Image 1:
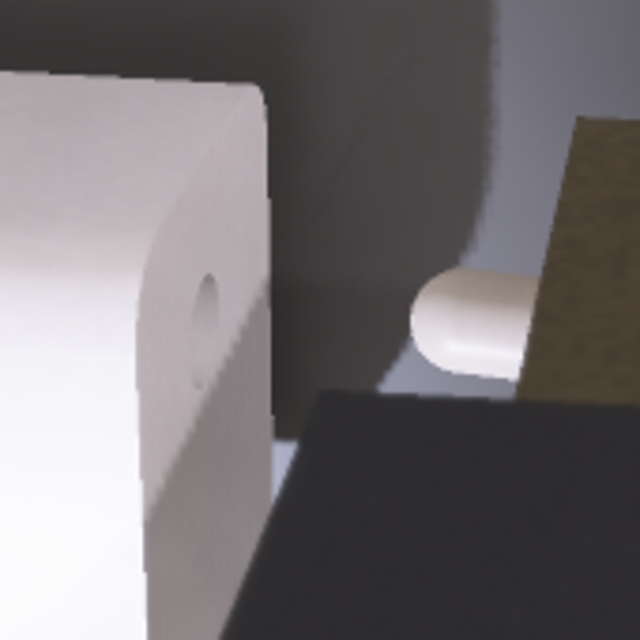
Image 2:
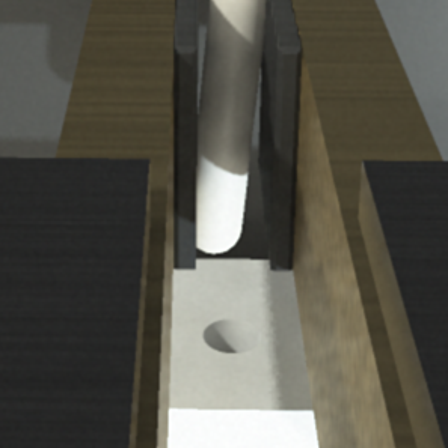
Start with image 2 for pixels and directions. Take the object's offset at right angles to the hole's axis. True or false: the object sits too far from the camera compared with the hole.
False
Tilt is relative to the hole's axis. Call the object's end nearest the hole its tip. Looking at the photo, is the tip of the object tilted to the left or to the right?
To the left.
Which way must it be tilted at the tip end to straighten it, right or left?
right
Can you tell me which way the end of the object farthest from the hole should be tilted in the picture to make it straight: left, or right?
Left
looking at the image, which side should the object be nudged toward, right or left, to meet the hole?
right
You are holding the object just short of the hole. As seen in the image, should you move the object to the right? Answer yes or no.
Yes
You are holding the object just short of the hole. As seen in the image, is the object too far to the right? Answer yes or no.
No
